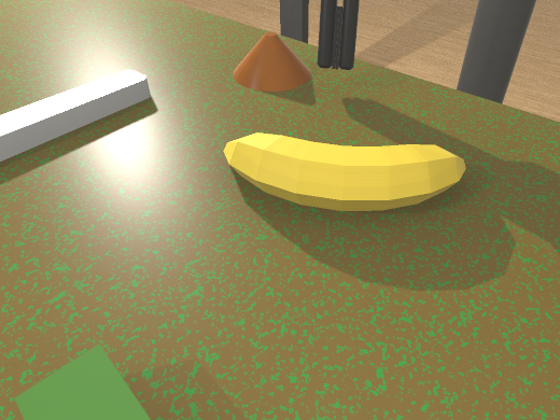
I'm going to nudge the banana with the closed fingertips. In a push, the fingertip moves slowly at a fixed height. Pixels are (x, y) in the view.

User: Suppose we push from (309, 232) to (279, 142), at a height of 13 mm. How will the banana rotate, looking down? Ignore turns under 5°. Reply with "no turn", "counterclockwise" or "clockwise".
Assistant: clockwise
